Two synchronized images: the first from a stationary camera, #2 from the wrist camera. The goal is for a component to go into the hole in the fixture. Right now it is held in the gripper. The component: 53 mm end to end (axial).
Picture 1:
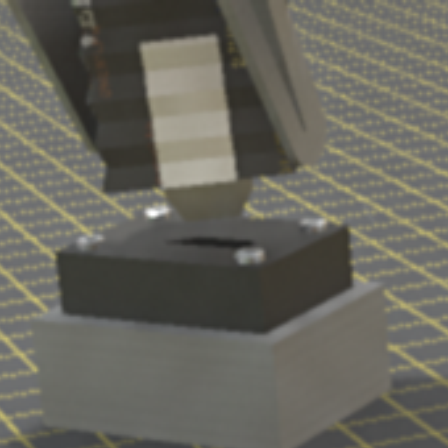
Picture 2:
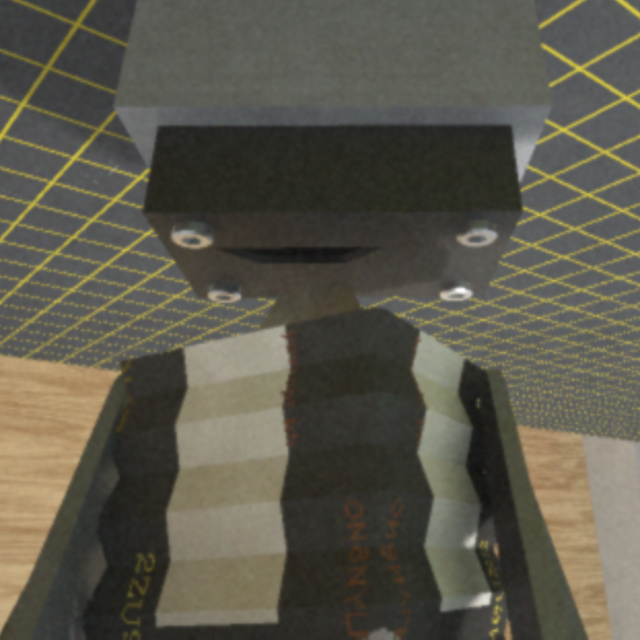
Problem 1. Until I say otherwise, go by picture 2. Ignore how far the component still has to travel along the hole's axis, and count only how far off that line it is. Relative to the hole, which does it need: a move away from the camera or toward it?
toward

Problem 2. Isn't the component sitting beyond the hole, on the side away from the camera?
Yes

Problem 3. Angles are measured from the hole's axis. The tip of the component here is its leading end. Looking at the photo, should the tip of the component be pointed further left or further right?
It should be pointed further right.

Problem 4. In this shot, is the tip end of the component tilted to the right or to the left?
It's tilted to the left.

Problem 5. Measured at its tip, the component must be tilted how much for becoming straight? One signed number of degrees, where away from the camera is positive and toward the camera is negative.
-2°

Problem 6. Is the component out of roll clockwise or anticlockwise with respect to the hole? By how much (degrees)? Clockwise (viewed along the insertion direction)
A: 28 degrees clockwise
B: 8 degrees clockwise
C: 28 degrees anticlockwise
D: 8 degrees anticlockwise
C

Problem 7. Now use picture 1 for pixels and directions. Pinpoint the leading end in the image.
(213, 217)

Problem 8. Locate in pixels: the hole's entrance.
(218, 242)

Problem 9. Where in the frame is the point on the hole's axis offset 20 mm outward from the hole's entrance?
(209, 146)

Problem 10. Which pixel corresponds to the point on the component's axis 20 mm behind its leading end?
(200, 121)

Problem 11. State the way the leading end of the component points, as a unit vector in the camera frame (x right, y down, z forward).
[0.12, 0.90, 0.41]

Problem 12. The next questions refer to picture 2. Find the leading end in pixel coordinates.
(314, 289)

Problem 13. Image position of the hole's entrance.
(300, 255)

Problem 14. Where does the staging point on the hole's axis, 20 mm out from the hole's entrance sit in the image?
(294, 394)

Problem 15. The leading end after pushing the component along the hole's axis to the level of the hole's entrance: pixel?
(315, 260)

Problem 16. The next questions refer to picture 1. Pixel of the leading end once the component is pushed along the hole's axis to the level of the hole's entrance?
(215, 239)

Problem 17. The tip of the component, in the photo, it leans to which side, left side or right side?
right

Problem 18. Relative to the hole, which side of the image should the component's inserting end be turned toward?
Left
